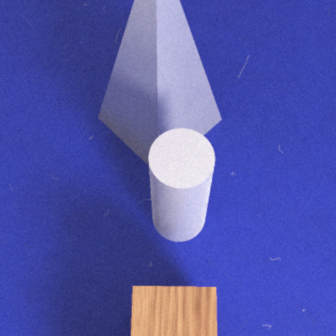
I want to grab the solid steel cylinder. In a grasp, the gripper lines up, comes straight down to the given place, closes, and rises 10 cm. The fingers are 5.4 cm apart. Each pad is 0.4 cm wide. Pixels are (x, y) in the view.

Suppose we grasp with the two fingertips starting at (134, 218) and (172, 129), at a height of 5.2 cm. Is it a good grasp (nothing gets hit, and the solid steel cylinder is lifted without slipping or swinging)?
No.
